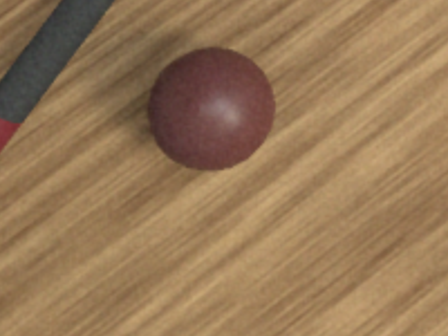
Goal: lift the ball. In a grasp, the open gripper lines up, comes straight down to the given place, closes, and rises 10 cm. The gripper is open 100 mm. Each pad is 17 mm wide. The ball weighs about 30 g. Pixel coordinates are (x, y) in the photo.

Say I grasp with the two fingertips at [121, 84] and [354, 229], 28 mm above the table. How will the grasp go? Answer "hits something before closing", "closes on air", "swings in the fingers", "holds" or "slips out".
holds
